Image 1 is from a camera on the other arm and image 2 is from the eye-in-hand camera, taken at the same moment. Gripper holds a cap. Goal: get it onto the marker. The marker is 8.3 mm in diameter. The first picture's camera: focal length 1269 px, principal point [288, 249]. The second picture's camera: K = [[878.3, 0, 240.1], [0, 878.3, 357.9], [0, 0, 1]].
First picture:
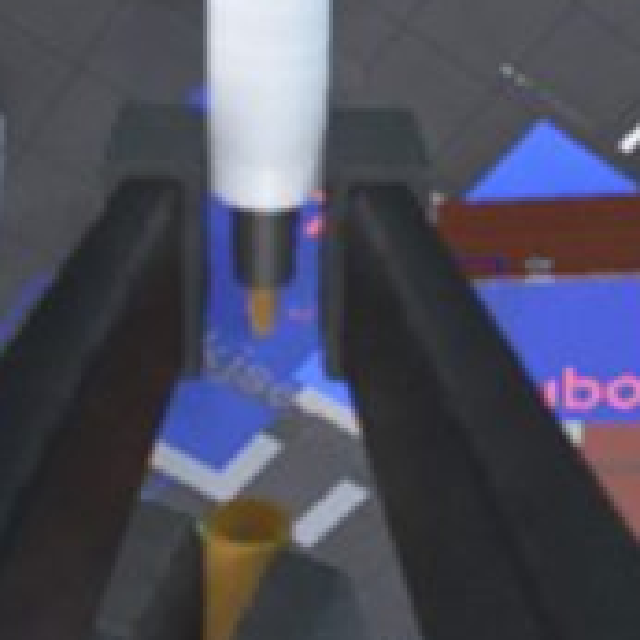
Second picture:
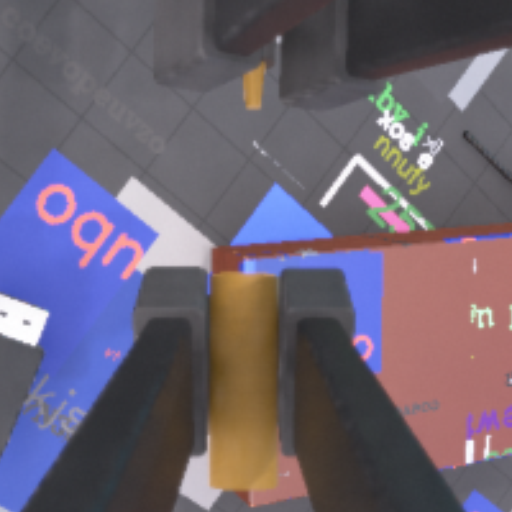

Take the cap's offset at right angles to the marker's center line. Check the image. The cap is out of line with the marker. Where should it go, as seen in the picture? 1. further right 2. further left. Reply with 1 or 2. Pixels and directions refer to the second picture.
1
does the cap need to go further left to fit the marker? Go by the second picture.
no
